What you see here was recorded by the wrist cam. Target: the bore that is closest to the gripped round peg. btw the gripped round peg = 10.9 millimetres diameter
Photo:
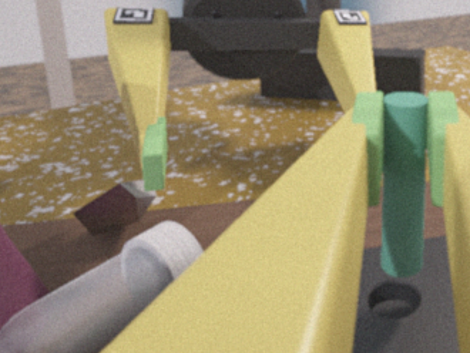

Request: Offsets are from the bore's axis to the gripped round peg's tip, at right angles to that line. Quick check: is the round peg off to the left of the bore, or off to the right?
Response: It's off to the right.
